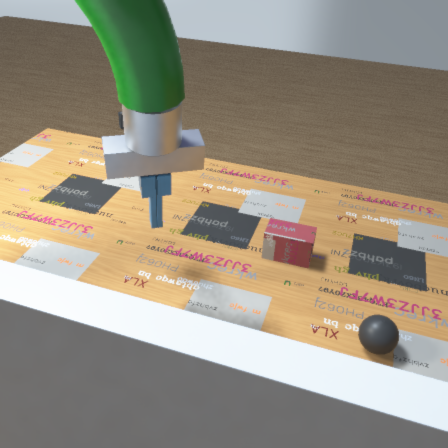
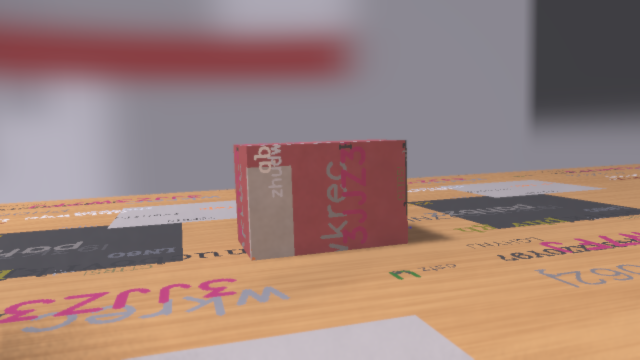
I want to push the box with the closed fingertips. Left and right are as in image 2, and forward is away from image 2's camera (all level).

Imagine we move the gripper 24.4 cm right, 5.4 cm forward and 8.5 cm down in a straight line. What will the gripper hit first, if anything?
Nothing
